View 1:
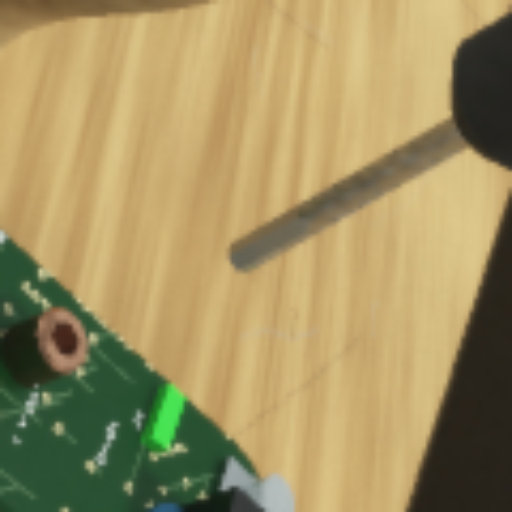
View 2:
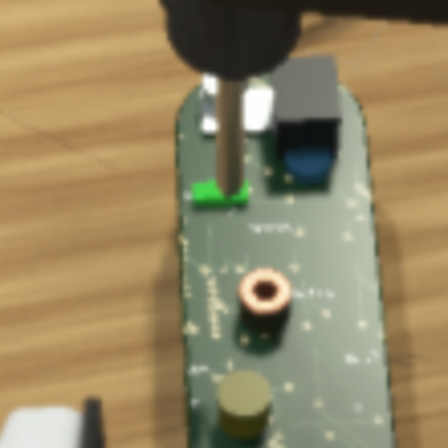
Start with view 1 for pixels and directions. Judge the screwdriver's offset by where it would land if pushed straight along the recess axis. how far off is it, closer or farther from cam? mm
farther, 5.0 mm
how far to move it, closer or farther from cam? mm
closer, 5.0 mm
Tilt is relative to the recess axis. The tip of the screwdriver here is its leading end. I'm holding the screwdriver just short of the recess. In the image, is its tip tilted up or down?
Down
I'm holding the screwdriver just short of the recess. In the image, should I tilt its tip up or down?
Up
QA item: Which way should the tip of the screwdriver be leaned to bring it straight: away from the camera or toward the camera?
The tip should be leaned 3.8° toward the camera.
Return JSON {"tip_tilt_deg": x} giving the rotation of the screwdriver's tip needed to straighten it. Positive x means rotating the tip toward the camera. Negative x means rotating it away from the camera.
{"tip_tilt_deg": 3.8}
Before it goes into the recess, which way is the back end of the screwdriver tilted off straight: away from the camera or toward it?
The back end is tilted 3.8° toward the camera.
